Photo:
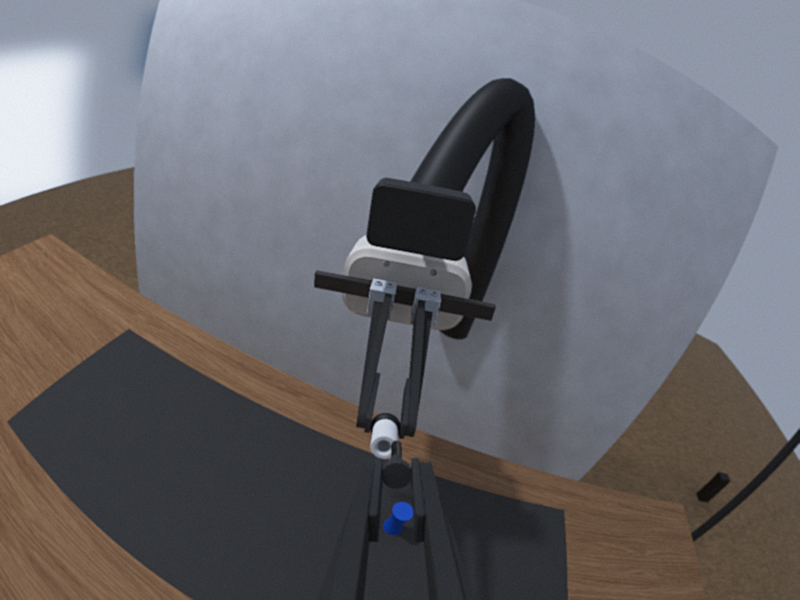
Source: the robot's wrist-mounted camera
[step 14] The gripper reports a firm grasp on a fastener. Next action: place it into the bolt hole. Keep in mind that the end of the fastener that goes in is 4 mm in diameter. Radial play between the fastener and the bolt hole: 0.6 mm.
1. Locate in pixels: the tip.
(396, 444)
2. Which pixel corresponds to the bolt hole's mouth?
(383, 447)
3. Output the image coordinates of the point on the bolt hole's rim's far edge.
(383, 453)
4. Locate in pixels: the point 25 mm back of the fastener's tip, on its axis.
(396, 472)
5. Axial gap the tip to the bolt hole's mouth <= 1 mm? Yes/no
yes
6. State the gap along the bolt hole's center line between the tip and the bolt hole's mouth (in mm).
0 mm
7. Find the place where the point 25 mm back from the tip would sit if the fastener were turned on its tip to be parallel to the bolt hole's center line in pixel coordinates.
(396, 476)
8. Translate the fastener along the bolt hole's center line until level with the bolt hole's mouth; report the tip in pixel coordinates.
(396, 444)
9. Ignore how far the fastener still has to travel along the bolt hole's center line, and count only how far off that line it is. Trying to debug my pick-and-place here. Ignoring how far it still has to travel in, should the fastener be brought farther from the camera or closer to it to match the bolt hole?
Farther
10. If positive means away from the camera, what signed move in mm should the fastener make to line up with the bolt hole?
+2 mm
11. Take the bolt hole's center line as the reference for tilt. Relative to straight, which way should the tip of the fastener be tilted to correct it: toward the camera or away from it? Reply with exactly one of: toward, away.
toward
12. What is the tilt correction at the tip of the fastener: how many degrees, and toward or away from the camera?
3° toward the camera
